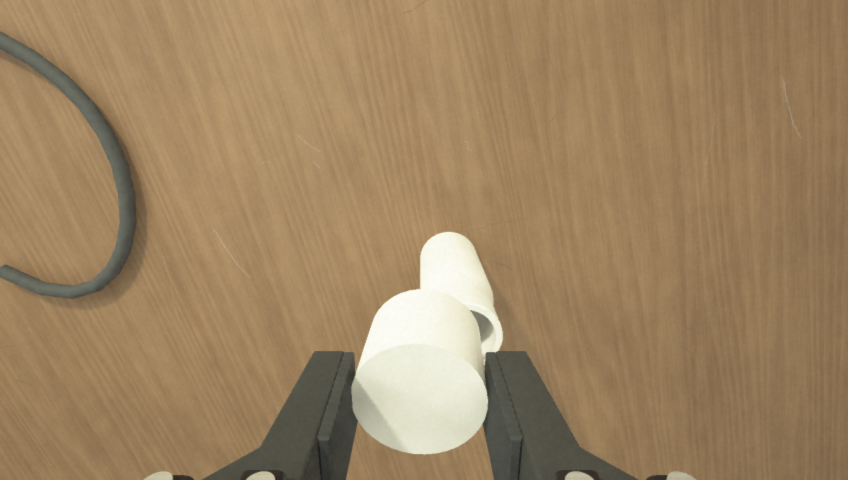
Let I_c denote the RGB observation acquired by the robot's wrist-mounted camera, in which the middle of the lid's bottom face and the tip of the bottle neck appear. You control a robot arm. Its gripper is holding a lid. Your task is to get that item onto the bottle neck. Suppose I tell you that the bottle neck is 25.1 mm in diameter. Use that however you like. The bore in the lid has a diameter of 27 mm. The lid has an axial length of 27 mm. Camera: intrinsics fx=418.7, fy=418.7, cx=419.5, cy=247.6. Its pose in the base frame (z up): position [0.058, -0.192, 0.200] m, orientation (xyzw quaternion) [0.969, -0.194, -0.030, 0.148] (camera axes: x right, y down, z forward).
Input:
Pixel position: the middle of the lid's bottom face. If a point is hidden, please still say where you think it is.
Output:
[425, 337]
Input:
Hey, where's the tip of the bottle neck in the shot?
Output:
[464, 338]
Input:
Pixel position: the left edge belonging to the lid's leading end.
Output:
[371, 341]
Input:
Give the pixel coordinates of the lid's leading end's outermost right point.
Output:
[479, 334]
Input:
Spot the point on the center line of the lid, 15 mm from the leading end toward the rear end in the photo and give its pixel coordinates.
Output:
[421, 370]
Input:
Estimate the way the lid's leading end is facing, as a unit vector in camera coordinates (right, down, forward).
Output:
[0.07, -0.36, 0.93]
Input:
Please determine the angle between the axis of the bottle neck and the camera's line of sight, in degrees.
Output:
30.1
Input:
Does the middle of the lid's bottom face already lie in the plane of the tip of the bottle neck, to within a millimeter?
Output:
no
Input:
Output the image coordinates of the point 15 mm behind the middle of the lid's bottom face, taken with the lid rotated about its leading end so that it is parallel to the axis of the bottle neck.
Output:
[425, 367]
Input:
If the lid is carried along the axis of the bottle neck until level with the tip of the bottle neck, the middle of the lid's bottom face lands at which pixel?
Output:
[424, 318]
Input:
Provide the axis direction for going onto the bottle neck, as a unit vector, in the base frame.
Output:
[0.00, 0.00, -1.00]
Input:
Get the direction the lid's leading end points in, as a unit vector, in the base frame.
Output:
[0.09, 0.03, -1.00]
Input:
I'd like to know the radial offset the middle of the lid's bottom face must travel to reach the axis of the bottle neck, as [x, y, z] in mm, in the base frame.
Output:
[9.1, -11.6, 0.0]
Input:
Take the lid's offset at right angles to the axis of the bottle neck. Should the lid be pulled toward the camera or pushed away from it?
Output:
pushed
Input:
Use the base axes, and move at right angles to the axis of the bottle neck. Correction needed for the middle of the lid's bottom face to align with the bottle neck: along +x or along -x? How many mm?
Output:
9.1 mm +x
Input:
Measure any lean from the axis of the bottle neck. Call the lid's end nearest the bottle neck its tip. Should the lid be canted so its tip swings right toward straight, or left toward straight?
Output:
Left
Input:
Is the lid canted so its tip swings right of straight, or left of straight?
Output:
Right
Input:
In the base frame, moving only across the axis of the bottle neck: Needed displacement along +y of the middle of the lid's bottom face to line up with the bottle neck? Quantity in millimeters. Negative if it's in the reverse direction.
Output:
-11.6
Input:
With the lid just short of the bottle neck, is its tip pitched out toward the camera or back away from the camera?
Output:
Out toward the camera
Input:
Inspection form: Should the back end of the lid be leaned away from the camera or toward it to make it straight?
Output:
The back end should be leaned 3.2° toward the camera.
